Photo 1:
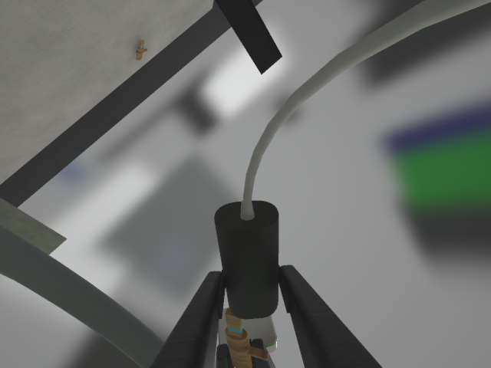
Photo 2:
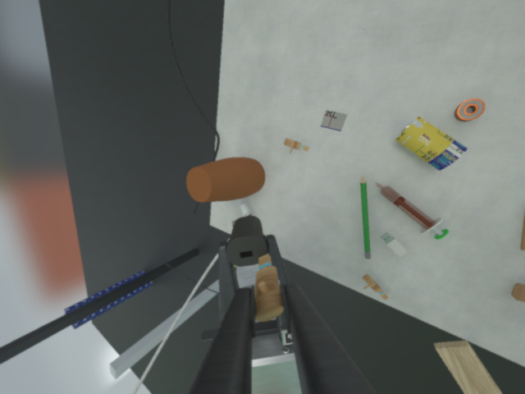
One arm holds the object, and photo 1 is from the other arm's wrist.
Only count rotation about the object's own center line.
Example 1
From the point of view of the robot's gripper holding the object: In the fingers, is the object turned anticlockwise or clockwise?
Anticlockwise
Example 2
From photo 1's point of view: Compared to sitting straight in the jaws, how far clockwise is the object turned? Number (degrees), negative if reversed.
21
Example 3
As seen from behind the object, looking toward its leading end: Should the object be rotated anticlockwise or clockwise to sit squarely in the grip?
Clockwise
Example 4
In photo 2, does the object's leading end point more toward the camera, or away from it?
Away
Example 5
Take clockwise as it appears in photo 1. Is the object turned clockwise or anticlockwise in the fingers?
Clockwise
